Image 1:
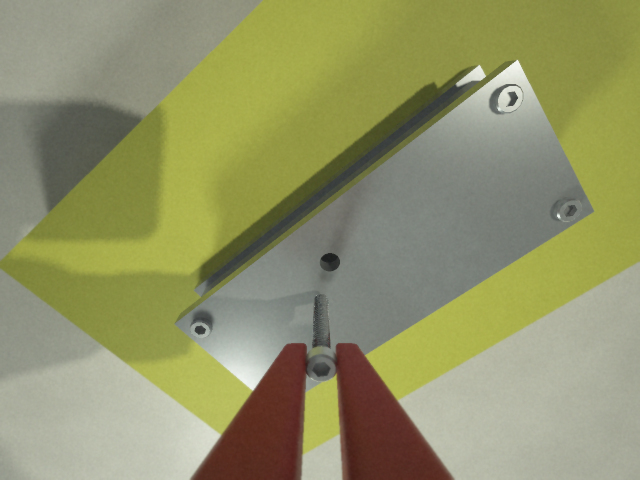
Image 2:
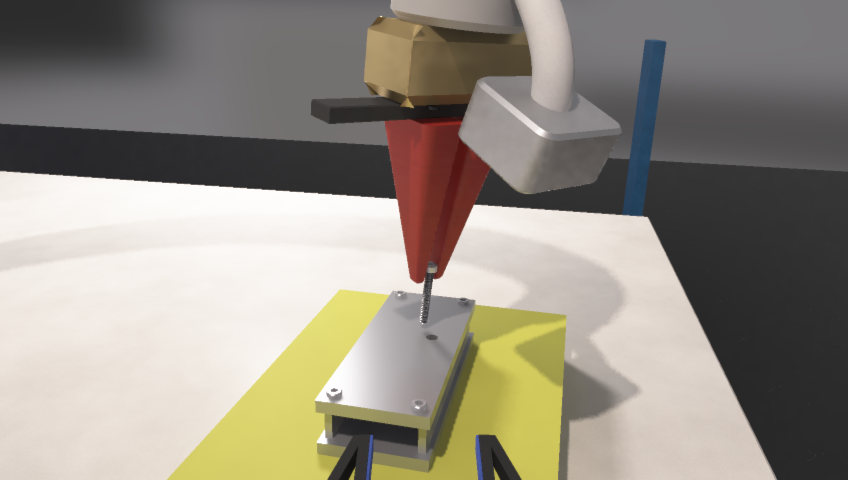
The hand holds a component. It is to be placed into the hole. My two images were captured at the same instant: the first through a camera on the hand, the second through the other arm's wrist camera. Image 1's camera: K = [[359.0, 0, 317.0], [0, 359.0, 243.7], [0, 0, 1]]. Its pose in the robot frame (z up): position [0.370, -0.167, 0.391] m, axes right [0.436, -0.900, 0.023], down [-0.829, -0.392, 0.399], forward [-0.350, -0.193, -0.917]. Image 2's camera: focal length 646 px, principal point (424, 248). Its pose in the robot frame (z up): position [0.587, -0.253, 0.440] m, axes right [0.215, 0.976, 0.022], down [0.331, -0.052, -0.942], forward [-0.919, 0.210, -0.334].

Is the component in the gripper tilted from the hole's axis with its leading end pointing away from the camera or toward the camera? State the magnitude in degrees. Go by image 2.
4° away
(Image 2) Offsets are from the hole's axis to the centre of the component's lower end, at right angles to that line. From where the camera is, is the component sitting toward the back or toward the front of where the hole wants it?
back
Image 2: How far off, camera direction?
9.0 mm too far from the camera.
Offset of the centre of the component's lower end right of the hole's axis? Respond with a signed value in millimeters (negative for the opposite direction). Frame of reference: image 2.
-4.3
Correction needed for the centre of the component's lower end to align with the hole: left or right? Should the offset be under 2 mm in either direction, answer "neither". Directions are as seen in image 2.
Right
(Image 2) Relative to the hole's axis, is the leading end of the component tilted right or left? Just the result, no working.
Left
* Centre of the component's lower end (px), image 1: (321, 300)
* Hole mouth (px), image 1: (329, 262)
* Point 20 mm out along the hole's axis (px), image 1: (334, 303)
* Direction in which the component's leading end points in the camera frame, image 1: [0.01, -0.29, 0.96]
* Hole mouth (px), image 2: (432, 337)
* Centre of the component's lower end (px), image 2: (423, 321)
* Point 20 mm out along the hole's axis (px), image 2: (433, 296)
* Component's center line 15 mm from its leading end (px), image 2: (426, 293)
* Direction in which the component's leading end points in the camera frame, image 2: [-0.12, 0.91, 0.40]
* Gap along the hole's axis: 3.2 mm
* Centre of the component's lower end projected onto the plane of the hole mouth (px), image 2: (423, 328)
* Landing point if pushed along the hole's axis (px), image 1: (320, 293)
